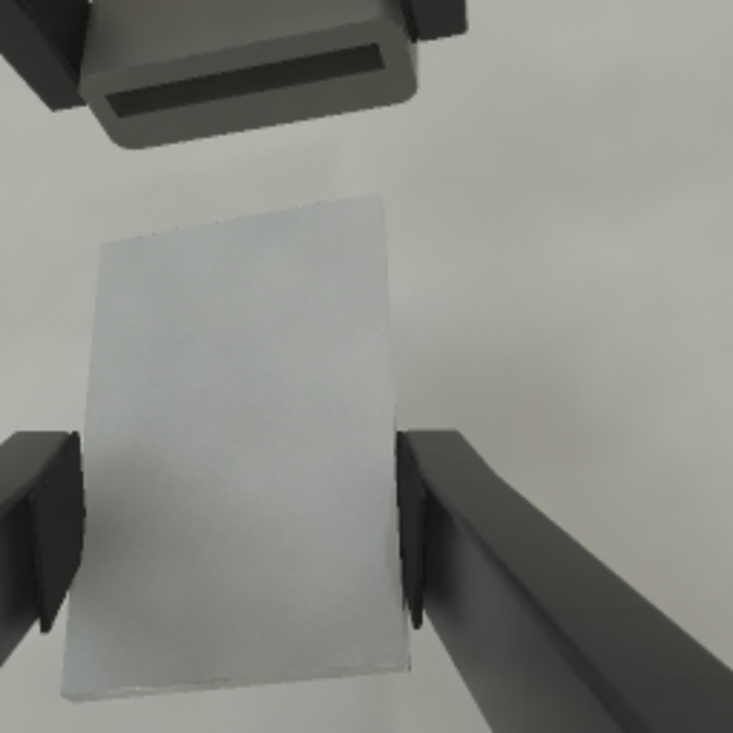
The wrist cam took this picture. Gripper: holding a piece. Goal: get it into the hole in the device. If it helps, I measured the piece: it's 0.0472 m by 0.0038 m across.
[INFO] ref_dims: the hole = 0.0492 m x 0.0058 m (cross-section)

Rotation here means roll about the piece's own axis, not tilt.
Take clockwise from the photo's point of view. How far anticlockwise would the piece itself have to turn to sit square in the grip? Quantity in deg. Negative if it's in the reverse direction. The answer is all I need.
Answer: -16

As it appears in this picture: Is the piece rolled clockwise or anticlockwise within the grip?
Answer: Anticlockwise

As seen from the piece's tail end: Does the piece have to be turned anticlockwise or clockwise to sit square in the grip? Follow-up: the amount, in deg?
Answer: Clockwise, 16°
